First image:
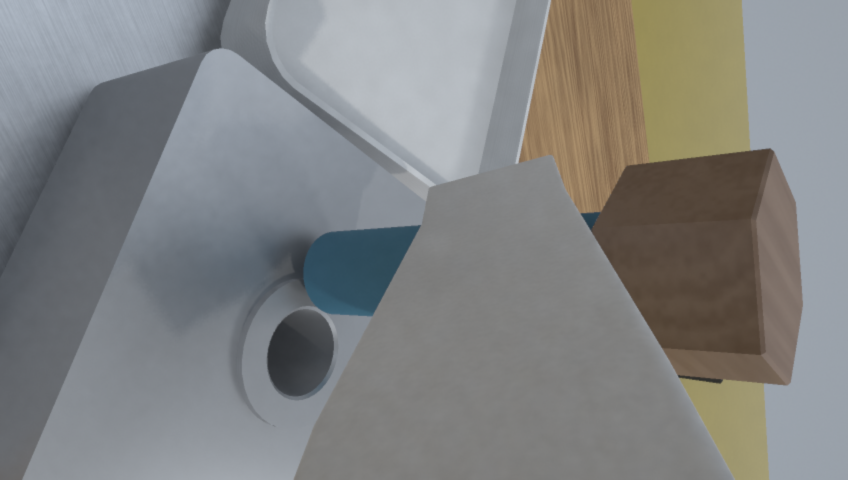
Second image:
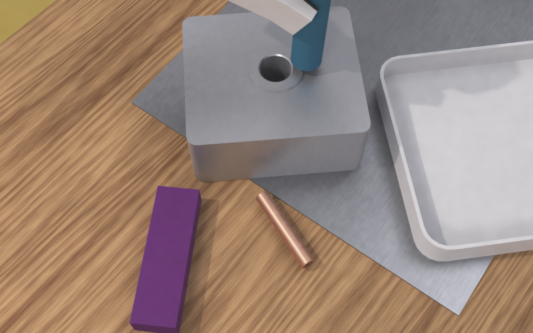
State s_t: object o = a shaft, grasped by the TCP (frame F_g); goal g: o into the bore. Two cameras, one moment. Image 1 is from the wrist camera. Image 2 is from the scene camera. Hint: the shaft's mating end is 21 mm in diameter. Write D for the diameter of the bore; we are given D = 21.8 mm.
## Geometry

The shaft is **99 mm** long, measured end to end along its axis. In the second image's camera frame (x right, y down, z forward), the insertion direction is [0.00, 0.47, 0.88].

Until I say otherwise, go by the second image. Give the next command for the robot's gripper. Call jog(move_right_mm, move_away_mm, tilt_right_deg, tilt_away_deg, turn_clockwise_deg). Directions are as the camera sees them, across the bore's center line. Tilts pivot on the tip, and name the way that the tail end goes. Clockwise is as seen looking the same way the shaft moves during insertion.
jog(-20.3, -5.1, -2, -4, 0)
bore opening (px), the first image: (304, 352)
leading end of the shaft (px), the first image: (336, 272)
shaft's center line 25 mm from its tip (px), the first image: (410, 272)
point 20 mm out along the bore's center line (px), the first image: (363, 364)
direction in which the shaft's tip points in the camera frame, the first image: [-0.77, 0.04, 0.64]
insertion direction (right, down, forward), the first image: [-0.79, -0.02, 0.61]
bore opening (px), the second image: (275, 67)
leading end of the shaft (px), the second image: (306, 59)
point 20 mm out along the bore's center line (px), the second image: (275, 49)
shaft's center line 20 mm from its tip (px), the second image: (308, 38)
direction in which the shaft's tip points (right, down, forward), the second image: [-0.03, 0.52, 0.85]
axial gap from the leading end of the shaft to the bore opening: 5 mm
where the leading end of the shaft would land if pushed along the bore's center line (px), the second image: (305, 63)
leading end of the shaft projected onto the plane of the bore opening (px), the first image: (323, 271)
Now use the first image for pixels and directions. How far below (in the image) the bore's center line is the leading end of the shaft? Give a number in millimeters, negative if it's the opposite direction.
-21
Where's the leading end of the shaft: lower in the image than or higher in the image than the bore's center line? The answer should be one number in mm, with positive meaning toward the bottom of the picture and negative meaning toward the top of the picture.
-21
